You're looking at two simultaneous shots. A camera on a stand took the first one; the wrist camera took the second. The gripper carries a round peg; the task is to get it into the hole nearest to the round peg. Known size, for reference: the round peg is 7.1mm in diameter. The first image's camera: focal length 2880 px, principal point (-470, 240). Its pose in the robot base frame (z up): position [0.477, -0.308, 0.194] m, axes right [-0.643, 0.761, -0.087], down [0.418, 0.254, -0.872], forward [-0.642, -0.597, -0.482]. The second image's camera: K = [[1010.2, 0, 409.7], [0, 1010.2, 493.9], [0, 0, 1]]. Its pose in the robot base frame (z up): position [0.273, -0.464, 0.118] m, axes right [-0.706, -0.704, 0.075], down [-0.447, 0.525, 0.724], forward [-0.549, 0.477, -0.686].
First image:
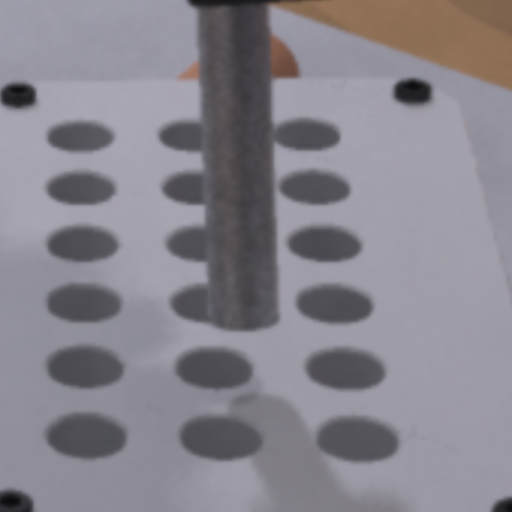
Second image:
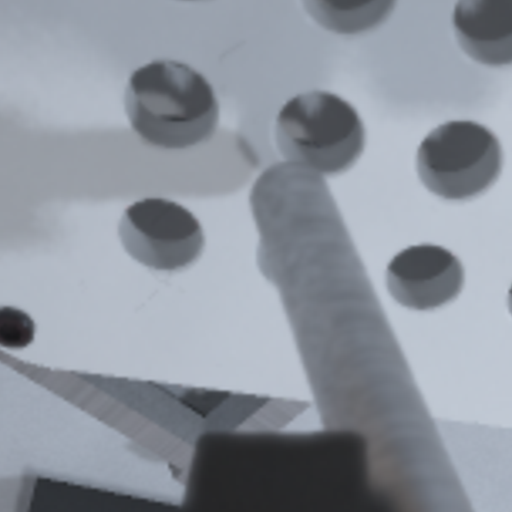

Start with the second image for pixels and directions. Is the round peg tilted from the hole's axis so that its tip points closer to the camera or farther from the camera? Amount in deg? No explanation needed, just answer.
1° farther
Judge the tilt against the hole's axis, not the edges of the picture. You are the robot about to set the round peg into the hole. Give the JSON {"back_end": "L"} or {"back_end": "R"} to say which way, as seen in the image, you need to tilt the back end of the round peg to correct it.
{"back_end": "L"}
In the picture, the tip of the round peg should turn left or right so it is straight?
right
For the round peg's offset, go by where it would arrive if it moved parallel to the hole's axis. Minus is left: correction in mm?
2.6 mm
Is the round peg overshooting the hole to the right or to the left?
left
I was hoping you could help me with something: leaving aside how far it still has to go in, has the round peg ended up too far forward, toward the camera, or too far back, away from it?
back
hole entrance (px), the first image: (214, 367)
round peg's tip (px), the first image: (244, 319)
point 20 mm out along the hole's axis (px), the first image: (220, 199)
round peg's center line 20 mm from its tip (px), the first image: (237, 133)
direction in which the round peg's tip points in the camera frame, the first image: [0.11, 0.95, 0.30]
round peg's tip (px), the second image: (289, 198)
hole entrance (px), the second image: (318, 136)
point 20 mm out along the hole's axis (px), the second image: (321, 260)
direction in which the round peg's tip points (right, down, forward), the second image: [-0.27, -0.69, 0.67]
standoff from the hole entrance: 7.1 mm
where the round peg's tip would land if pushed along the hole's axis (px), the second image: (290, 158)
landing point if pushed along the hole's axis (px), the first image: (241, 378)
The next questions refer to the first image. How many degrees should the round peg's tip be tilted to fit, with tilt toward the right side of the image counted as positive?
-4°
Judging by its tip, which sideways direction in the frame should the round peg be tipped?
Left
